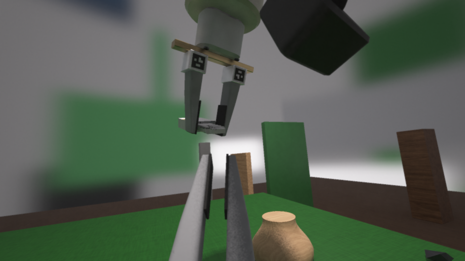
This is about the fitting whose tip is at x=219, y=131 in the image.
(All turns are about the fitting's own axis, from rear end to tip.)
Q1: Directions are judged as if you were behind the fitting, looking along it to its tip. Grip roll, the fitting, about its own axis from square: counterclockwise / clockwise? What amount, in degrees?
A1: 9 degrees clockwise
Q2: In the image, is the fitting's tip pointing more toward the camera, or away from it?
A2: Toward
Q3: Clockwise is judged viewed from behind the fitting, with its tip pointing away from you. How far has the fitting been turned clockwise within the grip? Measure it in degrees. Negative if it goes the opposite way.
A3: 9
